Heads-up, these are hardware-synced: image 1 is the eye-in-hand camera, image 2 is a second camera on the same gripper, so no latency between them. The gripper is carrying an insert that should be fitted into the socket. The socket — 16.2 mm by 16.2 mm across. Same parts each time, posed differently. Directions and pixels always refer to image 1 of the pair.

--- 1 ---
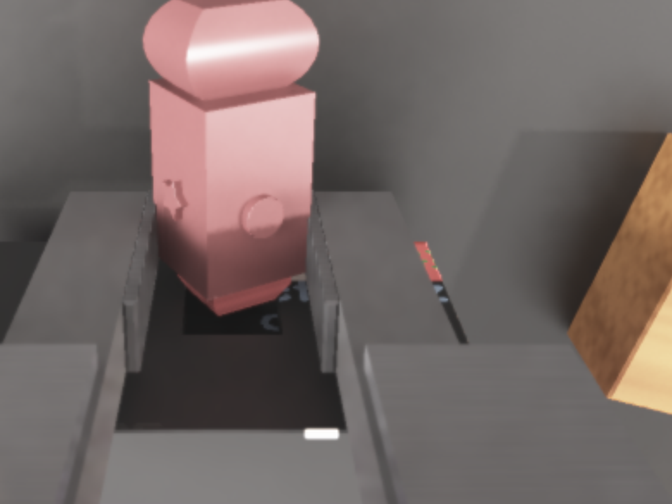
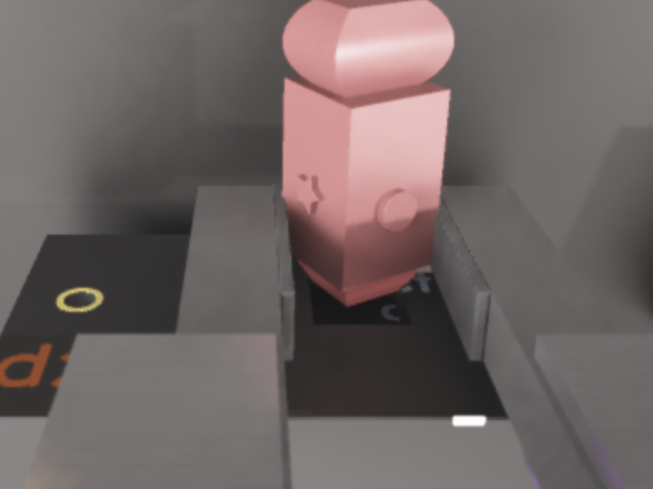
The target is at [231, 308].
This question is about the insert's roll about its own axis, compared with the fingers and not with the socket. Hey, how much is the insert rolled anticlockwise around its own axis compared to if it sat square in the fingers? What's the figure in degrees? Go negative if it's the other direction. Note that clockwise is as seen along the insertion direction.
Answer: 30
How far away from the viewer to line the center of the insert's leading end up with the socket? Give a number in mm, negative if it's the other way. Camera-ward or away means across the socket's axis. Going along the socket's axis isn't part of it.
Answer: -3
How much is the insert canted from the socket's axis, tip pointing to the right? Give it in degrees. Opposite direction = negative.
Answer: 0
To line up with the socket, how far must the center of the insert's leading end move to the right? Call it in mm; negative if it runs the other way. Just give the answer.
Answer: 0
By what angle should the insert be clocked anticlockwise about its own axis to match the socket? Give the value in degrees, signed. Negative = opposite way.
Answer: -30
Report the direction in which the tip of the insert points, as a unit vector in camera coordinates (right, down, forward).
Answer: [0.00, 0.91, 0.42]

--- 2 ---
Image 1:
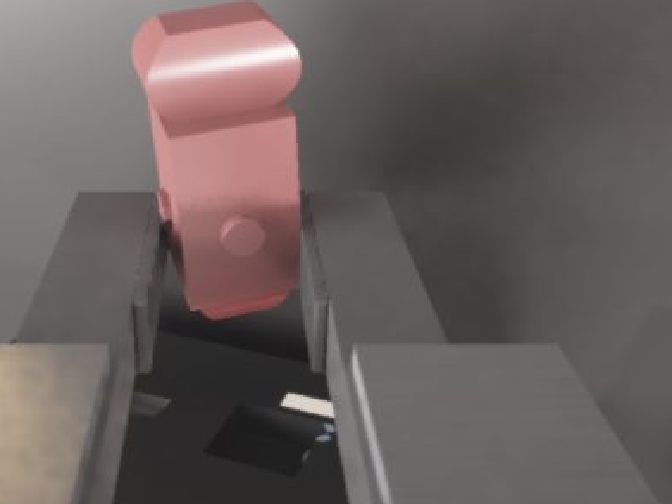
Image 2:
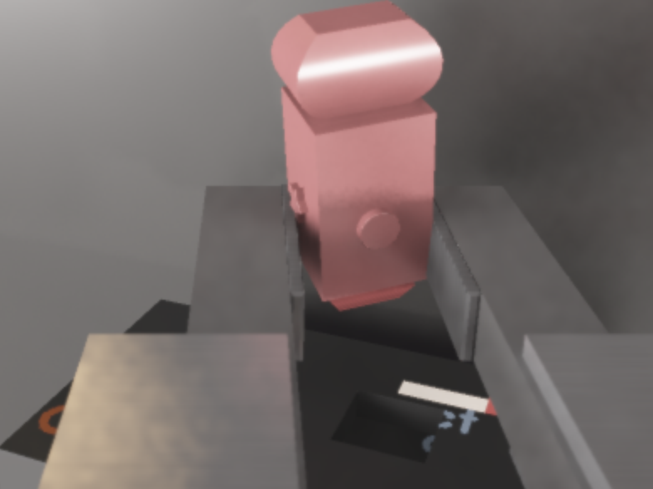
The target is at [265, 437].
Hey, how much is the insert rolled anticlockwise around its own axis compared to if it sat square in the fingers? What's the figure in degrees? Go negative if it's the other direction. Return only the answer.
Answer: 14
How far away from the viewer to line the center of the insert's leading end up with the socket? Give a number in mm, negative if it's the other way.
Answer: -11
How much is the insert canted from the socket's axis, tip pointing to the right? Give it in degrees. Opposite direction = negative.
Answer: 4
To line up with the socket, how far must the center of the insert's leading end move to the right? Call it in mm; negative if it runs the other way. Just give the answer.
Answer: 5
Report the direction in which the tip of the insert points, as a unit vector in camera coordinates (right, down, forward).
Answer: [0.08, 0.84, 0.53]

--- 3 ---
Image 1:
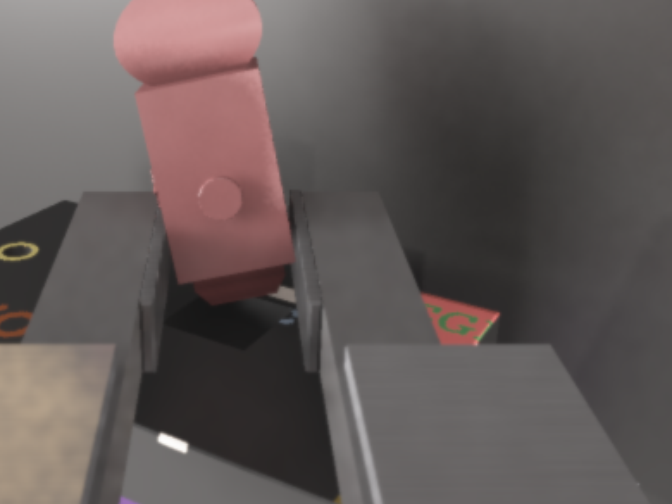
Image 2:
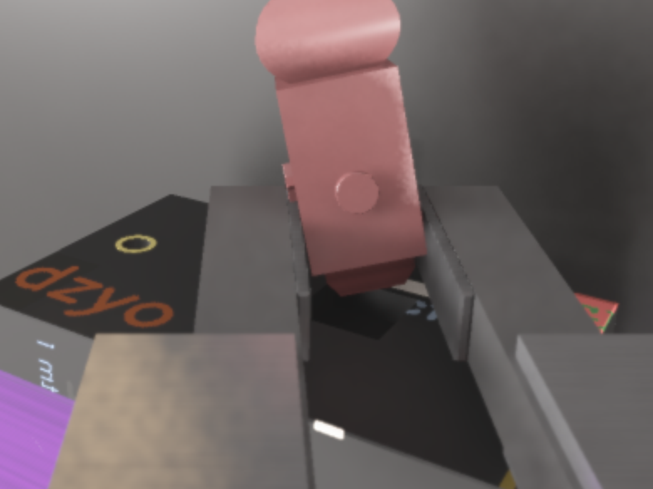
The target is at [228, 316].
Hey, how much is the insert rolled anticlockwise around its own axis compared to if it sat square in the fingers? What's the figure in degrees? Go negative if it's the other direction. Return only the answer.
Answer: -1
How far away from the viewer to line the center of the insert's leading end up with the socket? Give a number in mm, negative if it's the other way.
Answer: -4
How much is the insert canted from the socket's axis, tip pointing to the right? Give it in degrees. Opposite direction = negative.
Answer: 12
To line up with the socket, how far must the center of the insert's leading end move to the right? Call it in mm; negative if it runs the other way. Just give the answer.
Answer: -3
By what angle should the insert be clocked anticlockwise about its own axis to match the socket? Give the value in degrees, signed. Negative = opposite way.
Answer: -33
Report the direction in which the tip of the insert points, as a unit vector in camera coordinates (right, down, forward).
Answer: [0.20, 0.95, 0.26]

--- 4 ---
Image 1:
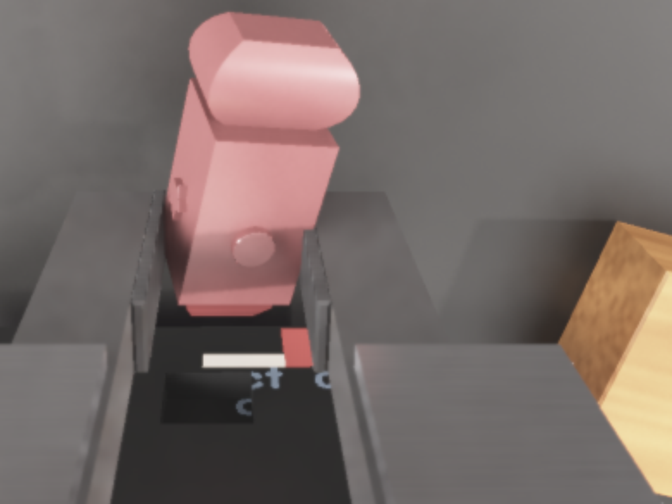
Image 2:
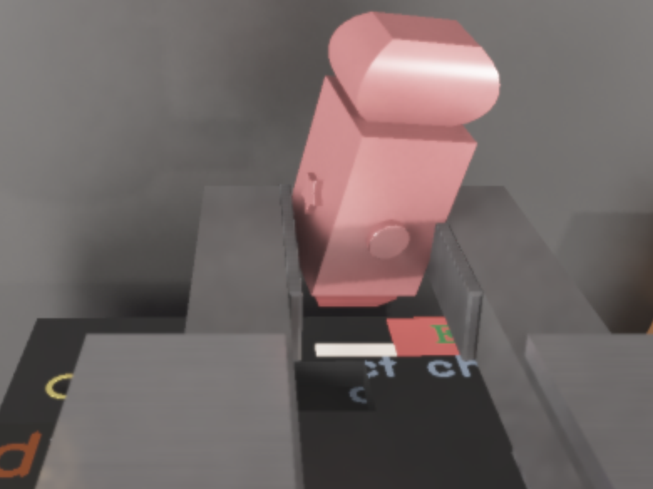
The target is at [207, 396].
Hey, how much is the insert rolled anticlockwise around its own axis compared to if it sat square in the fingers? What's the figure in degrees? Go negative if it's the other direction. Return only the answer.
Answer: 13
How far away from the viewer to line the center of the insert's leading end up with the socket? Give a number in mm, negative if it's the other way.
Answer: -1
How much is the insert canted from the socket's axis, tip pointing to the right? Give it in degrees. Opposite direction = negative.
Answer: -11
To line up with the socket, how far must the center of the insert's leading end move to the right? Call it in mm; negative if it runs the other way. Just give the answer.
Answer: -2
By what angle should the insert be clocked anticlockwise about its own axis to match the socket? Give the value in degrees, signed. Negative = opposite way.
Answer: -14
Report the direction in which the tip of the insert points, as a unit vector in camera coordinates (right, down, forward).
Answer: [-0.20, 0.80, 0.56]

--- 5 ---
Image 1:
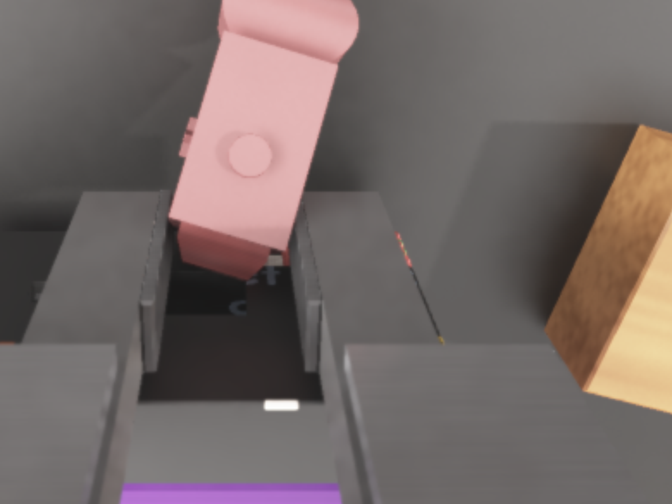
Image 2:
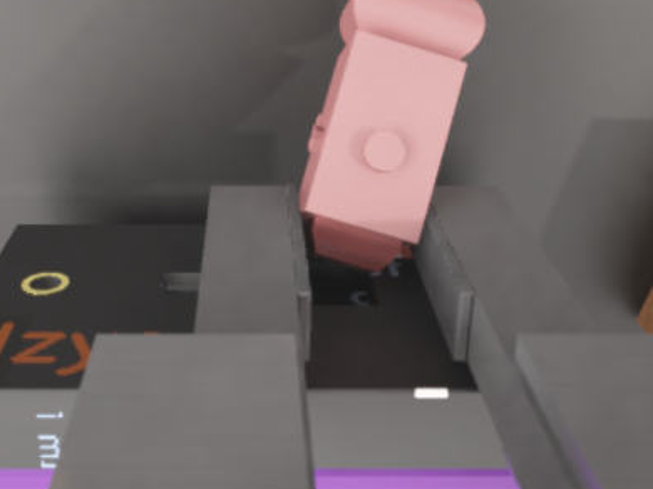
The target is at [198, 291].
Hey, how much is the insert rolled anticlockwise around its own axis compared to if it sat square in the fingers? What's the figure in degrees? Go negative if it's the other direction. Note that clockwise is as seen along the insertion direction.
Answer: 4
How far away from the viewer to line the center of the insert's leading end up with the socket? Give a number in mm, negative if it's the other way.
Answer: 1
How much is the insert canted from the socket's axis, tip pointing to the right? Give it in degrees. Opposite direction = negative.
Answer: -17
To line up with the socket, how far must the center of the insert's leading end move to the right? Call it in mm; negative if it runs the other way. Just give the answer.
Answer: -3
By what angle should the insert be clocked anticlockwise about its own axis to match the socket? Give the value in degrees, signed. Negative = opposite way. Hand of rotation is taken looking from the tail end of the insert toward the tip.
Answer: 0
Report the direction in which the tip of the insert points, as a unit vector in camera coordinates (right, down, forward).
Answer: [-0.28, 0.96, -0.09]
